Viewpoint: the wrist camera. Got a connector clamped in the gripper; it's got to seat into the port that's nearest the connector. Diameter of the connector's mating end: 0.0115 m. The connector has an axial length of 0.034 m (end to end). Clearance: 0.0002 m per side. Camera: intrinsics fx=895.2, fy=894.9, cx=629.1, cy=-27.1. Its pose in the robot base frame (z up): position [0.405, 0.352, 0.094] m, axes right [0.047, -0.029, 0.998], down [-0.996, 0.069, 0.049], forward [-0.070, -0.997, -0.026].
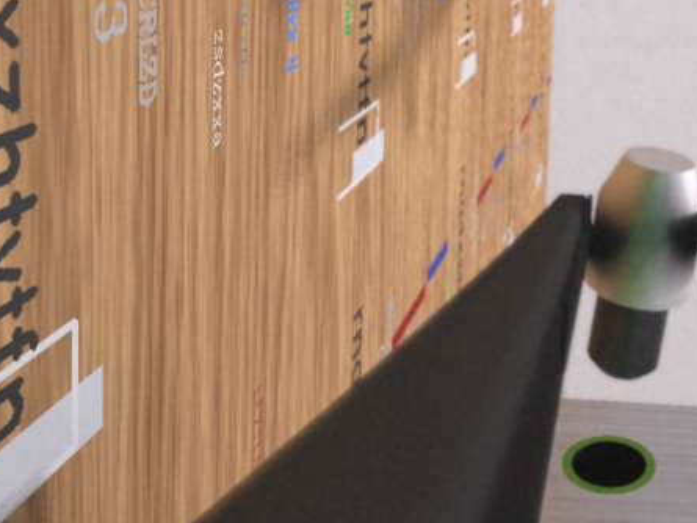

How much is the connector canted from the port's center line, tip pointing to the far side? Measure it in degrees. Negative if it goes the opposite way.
3
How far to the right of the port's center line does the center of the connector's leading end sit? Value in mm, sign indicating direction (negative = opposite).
1.2
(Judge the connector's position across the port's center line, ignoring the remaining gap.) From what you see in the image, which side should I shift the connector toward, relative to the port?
The left
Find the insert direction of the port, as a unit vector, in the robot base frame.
[-1.00, 0.00, 0.00]
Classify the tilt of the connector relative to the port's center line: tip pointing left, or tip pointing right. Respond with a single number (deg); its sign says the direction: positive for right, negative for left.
-8
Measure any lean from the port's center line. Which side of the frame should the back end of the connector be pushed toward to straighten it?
Left
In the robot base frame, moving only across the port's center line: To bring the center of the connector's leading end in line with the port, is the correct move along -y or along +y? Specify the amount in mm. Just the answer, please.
+y, 0.7 mm
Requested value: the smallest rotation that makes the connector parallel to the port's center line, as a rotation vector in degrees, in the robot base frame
[0, 8, -3]
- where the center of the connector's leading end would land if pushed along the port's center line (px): (616,461)
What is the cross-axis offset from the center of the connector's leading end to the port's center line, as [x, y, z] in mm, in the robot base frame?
[0.0, 0.7, -1.1]
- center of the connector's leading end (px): (620,365)
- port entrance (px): (608,463)
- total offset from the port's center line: 1.4 mm
